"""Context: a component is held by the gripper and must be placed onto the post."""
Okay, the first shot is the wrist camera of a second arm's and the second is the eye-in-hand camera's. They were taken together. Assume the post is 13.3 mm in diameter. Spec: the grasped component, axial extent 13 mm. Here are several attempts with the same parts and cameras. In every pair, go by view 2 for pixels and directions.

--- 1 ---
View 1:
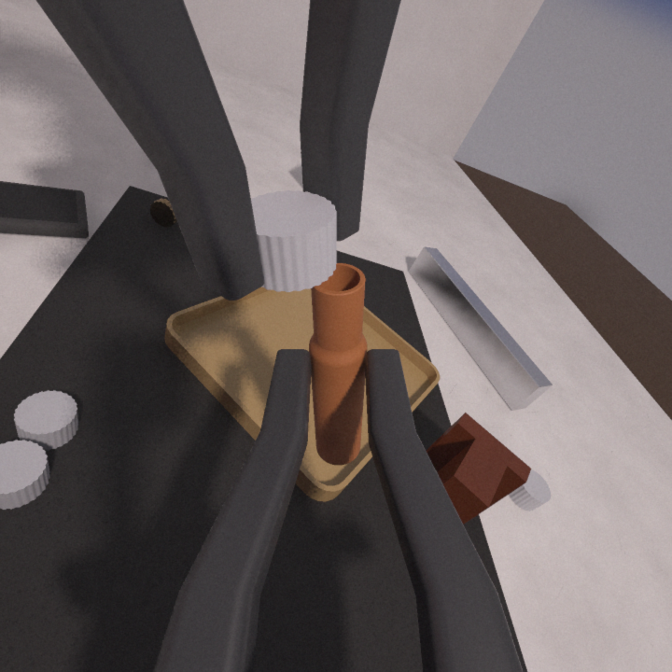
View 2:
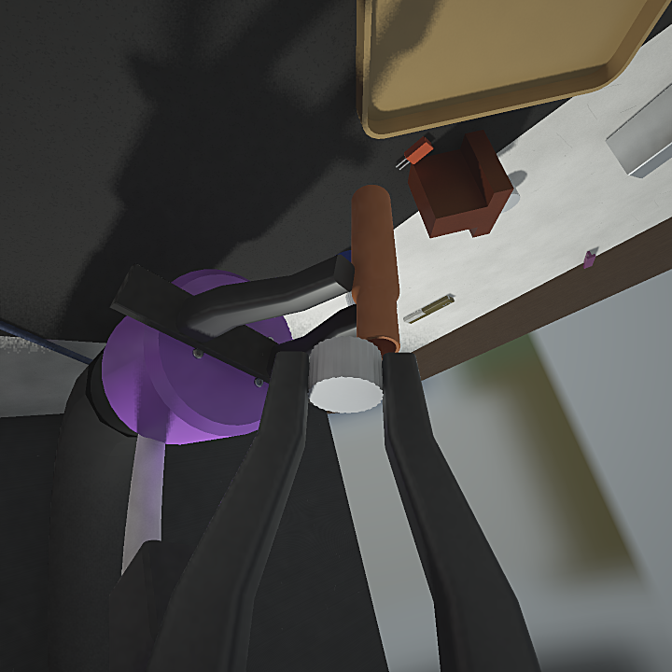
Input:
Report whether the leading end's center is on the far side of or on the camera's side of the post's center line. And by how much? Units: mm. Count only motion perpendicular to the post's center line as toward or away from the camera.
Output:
camera's side, 5.5 mm

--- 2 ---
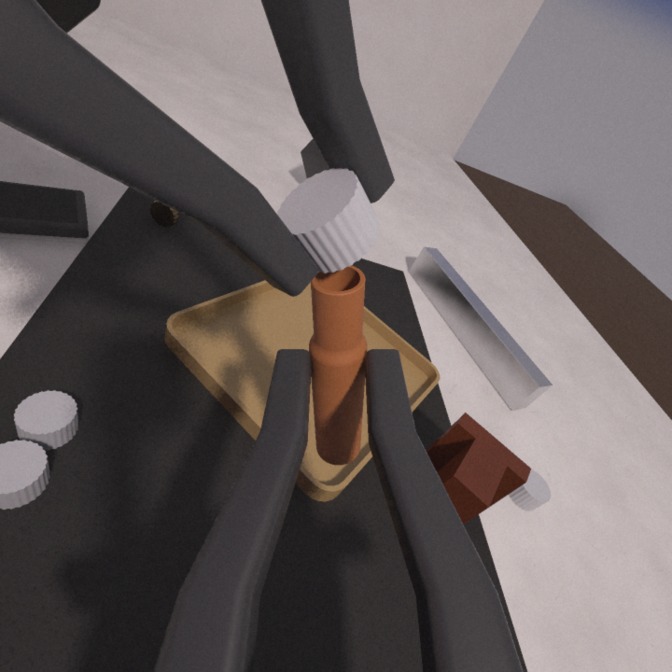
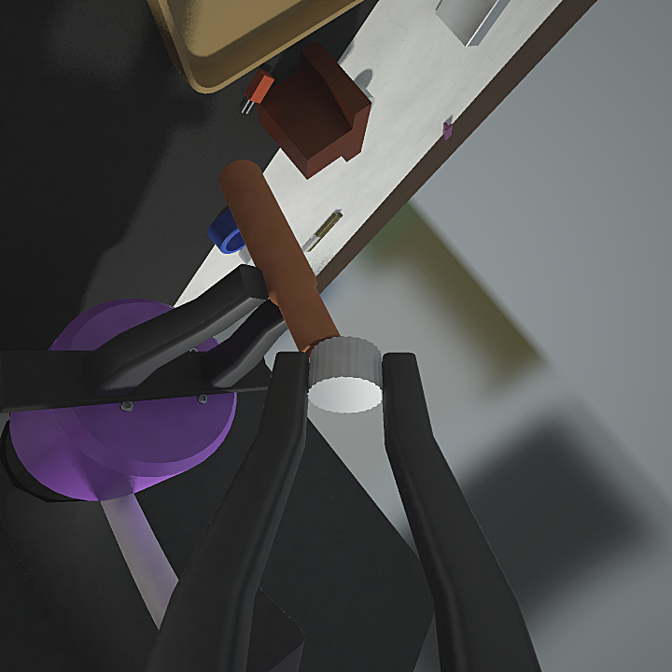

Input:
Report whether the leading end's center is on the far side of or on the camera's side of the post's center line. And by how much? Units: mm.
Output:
camera's side, 2.7 mm
